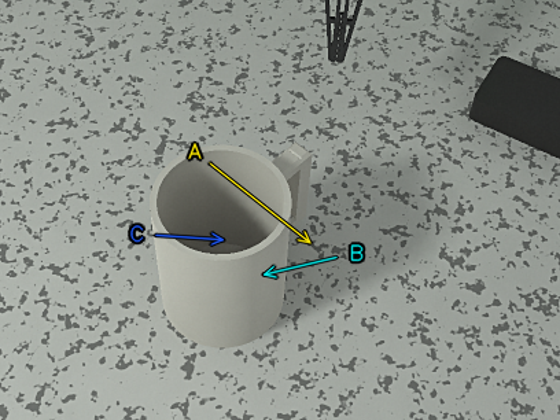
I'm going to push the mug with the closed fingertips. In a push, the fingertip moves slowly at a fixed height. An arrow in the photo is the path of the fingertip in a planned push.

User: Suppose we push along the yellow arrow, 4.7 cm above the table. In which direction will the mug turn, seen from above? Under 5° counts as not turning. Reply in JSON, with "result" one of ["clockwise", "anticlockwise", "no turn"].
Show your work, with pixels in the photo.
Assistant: The push goes from [210, 163] to [309, 242].
In the photo, it goes mostly right.
The center of mass is at [230, 249]. Projected to the push's height, it's at [230, 242].
The push's line passes above the center of mass.
Pushing right, above the center of mass, turns it clockwise.
Answer: {"result": "clockwise"}
